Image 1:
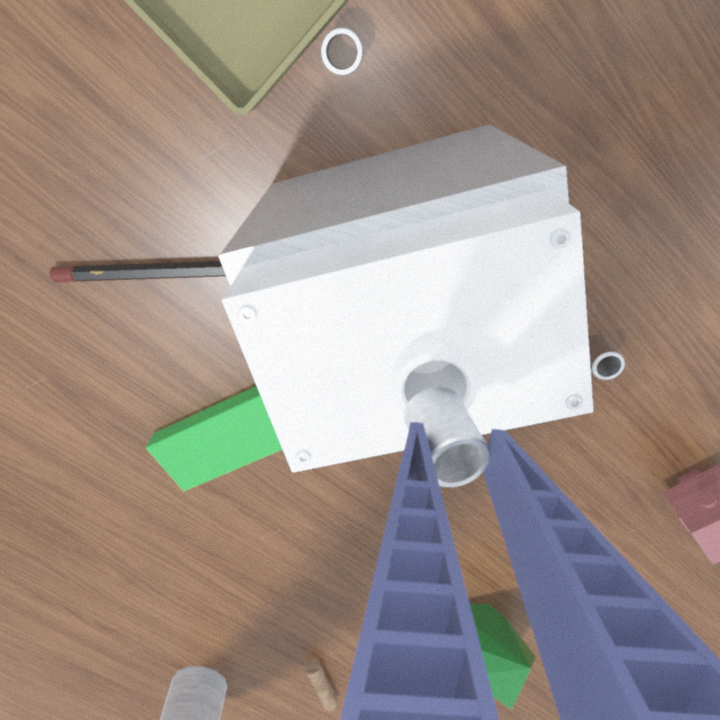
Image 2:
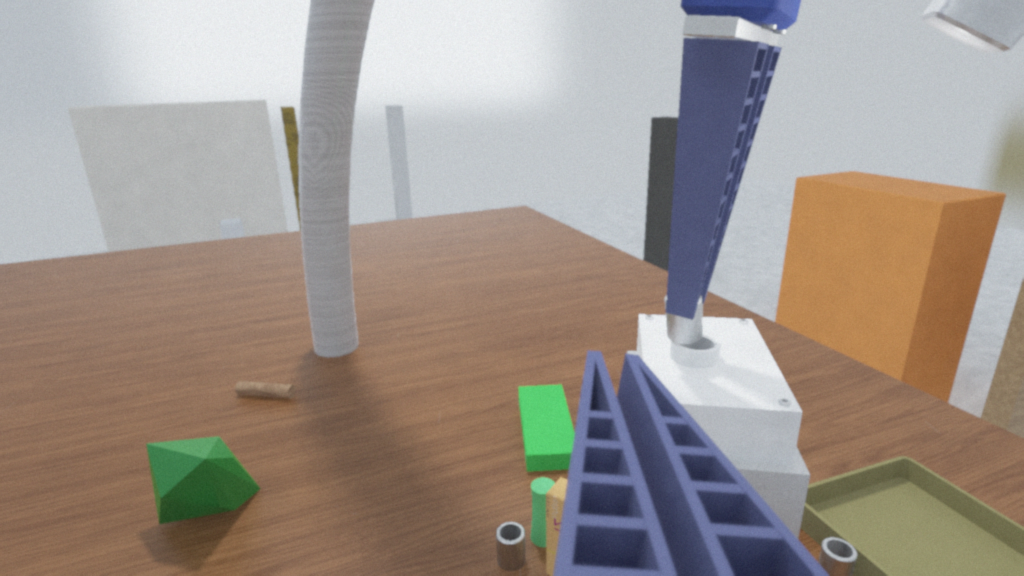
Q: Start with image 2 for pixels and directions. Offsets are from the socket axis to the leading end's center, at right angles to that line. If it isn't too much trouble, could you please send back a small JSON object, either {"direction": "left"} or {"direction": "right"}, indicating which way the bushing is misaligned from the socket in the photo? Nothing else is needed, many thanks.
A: {"direction": "left"}
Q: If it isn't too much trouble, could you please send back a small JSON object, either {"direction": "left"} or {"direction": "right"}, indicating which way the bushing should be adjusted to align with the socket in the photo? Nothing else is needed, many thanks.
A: {"direction": "right"}
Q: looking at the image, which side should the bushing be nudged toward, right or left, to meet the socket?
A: right
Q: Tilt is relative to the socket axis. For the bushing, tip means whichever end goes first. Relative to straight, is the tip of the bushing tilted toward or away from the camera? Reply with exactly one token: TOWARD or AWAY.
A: AWAY
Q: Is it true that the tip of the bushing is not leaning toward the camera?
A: Yes
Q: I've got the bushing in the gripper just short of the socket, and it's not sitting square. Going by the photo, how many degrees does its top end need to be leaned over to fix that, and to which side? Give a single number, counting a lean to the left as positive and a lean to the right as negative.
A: -6°
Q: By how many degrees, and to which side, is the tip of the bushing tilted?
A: 6° to the right
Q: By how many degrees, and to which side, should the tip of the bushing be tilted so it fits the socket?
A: 6° to the left
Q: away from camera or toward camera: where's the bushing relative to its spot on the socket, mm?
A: away from camera, 1.2 mm
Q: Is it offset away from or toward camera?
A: Away
